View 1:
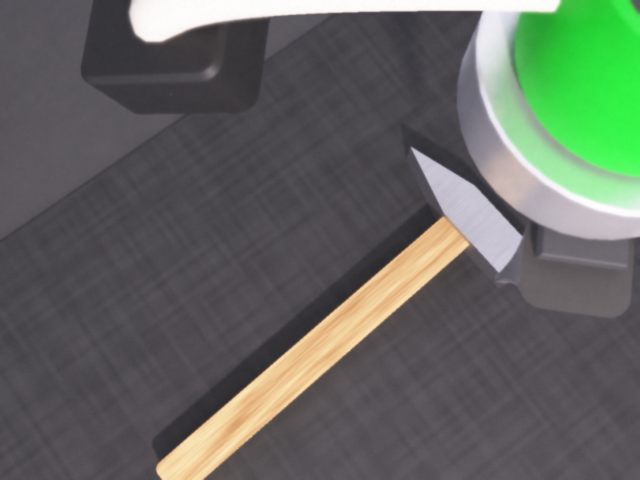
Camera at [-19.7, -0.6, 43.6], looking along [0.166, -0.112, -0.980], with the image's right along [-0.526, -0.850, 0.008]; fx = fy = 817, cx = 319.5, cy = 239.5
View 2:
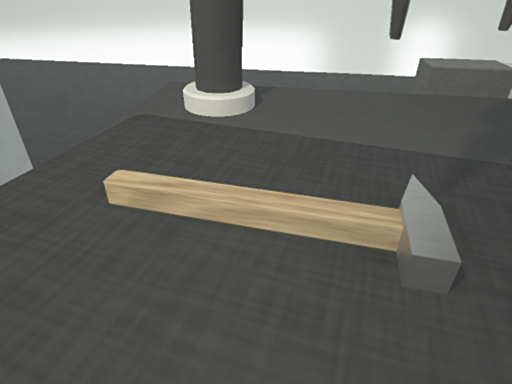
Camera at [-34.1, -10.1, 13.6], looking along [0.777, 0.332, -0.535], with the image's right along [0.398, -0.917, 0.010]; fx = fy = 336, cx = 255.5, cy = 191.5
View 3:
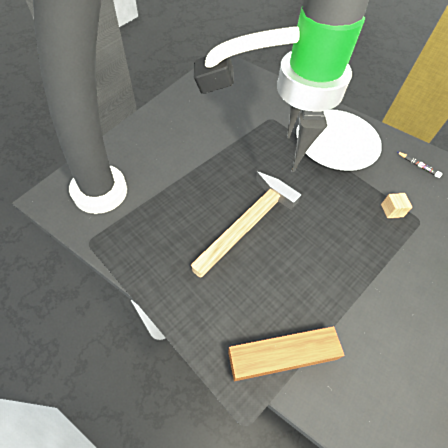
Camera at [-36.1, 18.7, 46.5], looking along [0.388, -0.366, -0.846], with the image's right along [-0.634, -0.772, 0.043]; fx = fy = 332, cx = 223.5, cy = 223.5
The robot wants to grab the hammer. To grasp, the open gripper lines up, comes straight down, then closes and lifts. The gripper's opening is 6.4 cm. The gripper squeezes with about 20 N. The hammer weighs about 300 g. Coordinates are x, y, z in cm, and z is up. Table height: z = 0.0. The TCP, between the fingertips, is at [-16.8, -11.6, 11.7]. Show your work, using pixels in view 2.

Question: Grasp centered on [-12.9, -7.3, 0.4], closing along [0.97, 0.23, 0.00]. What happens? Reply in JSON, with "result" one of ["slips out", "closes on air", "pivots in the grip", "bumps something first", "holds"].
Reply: Open fingertips: [336, 220] and [334, 173]
Their height above the table: 0.4 cm
Way in: a finger hits the hammer at [341, 205].
Answer: {"result": "bumps something first"}
